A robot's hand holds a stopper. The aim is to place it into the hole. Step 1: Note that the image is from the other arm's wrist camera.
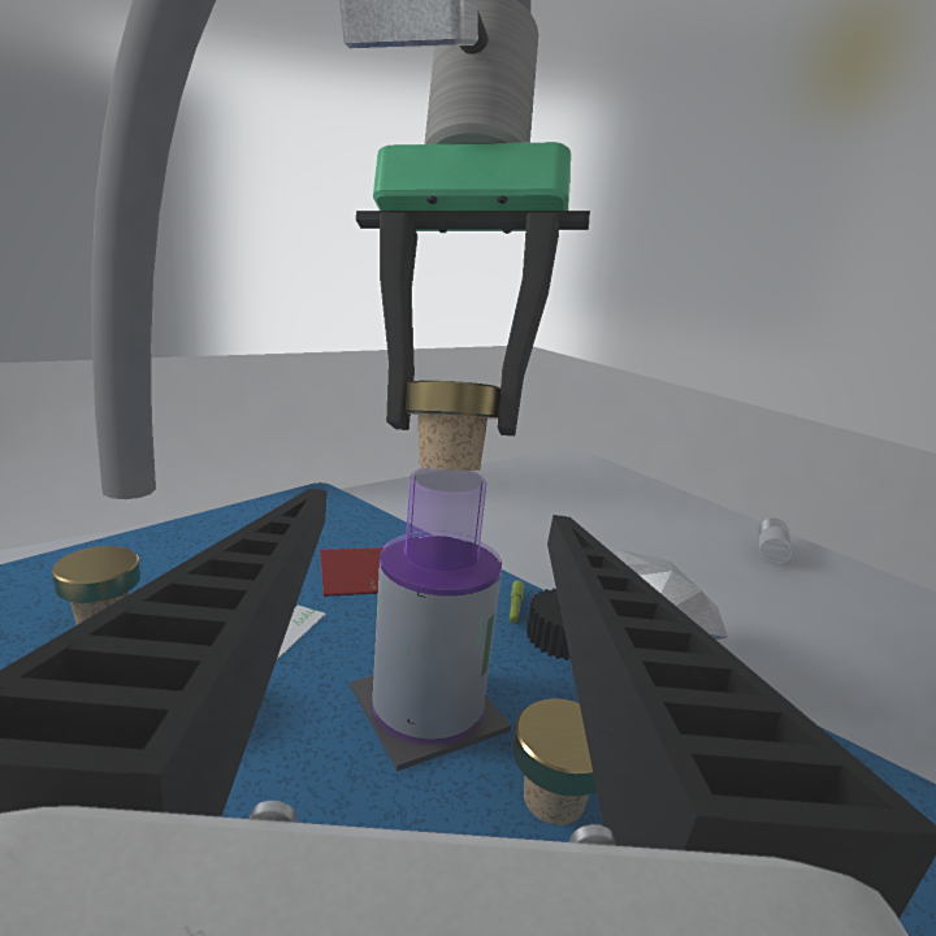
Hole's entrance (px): [448, 478]
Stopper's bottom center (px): [449, 468]
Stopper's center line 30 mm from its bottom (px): [453, 405]
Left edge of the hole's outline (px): [414, 475]
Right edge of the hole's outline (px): [482, 481]
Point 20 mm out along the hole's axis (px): [452, 439]
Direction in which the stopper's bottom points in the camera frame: [-0.06, 1.00, 0.04]
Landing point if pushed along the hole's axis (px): [449, 477]
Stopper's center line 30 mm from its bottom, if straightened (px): [455, 408]
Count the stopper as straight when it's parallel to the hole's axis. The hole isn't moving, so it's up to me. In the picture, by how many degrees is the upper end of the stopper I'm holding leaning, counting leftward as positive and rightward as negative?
2°
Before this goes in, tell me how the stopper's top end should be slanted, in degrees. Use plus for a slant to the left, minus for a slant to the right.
-2°
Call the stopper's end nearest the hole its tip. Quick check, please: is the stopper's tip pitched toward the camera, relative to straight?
Yes
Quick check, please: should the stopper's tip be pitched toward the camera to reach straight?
No
